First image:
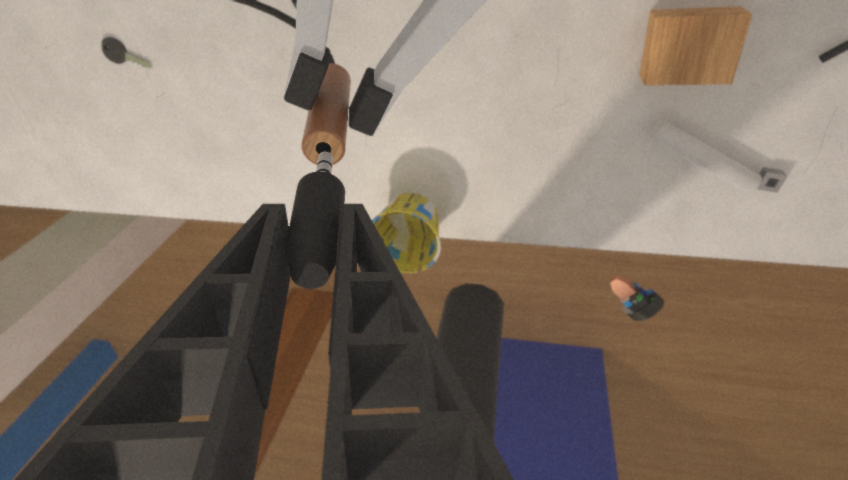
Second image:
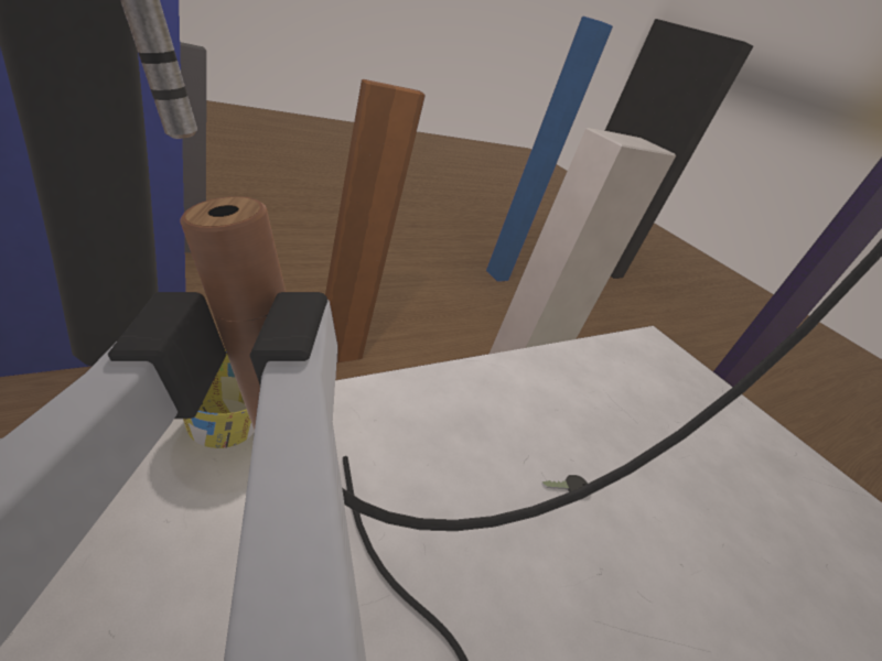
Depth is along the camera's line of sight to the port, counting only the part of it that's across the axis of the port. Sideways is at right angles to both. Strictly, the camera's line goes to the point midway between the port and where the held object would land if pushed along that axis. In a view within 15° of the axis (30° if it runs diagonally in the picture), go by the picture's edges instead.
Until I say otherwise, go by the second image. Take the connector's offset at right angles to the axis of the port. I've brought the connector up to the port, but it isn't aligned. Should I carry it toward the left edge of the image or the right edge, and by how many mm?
The right edge, 2.0 mm
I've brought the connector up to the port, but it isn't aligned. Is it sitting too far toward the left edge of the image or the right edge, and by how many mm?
The left edge, 2.0 mm
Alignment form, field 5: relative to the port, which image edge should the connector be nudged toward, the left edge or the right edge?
Right edge
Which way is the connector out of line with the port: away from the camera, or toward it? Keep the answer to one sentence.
It is out of line toward the camera.
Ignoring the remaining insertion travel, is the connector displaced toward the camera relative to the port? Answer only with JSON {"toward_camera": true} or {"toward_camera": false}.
{"toward_camera": true}
